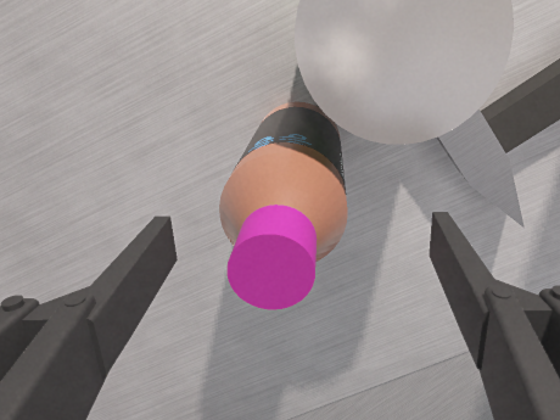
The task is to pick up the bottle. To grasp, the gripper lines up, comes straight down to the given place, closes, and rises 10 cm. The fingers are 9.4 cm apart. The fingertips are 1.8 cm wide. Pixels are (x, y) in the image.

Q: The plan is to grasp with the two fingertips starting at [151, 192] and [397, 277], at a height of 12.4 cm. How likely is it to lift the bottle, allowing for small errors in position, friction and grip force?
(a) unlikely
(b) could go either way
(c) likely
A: c
